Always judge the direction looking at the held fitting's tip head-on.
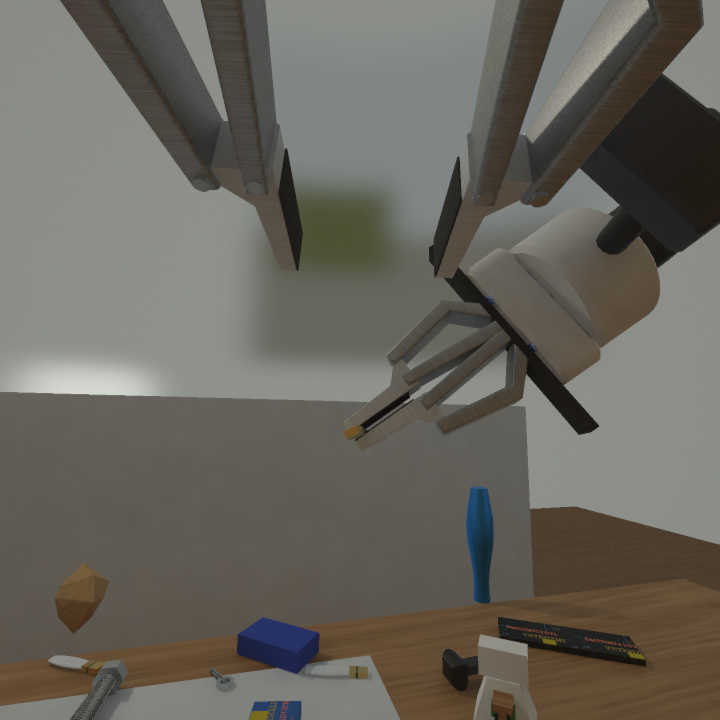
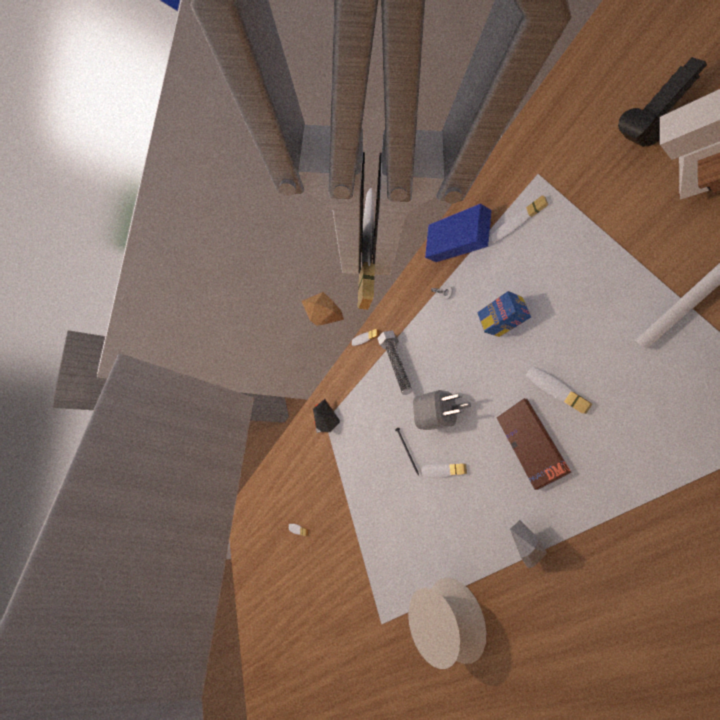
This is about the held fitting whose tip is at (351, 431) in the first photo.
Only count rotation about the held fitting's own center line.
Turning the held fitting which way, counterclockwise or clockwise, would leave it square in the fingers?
Counterclockwise
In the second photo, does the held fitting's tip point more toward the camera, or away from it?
Toward
